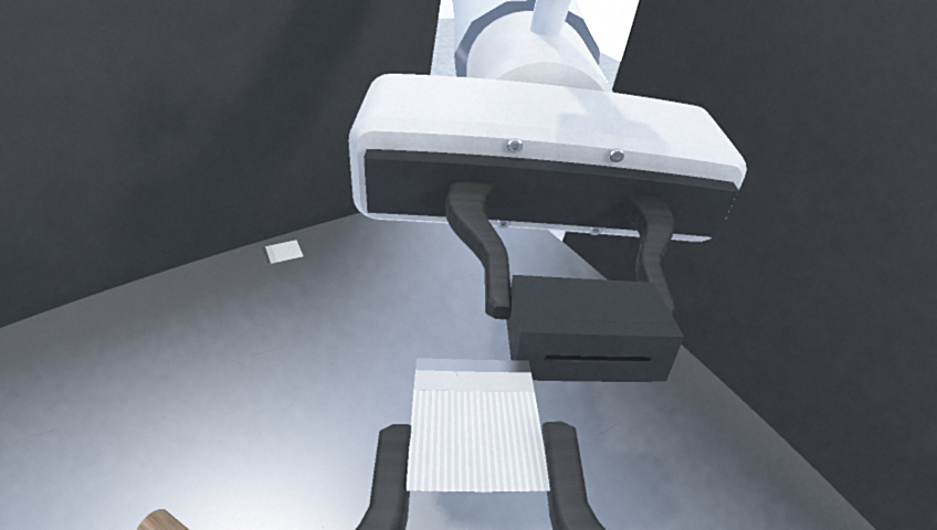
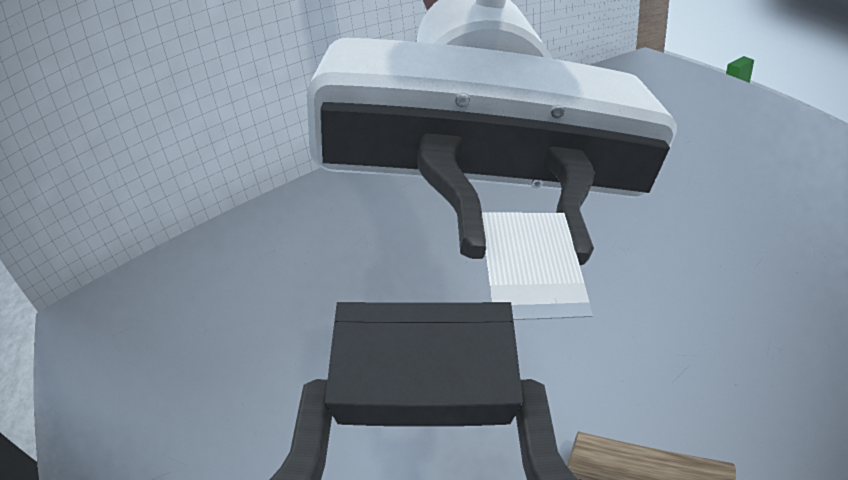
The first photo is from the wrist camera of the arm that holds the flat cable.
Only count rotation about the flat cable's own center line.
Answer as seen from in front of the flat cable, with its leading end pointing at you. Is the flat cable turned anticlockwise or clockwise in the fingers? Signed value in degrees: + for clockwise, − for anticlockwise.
-4
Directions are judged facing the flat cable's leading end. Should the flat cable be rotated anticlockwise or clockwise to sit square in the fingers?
clockwise
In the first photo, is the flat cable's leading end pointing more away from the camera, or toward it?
away
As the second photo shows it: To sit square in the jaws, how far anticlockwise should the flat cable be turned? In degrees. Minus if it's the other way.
-4
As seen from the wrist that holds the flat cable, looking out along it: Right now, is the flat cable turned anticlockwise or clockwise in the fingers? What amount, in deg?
clockwise, 4°
